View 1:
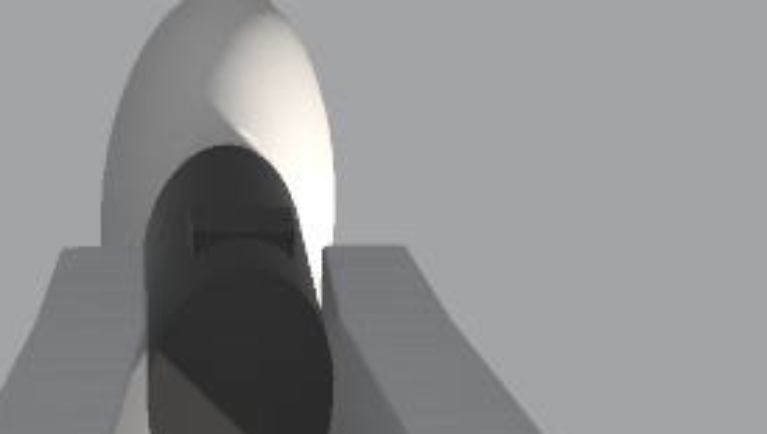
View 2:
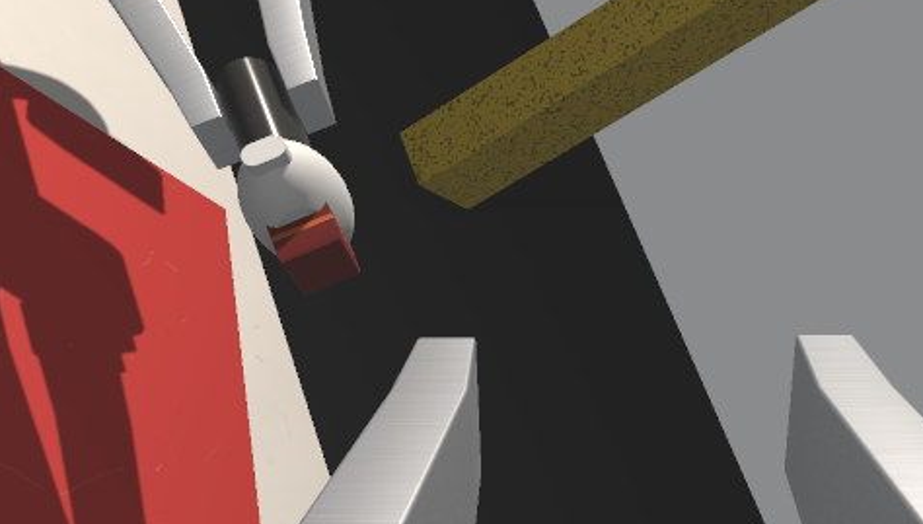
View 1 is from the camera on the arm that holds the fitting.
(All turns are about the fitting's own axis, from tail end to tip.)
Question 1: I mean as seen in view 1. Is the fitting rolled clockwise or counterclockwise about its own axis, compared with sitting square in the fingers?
clockwise
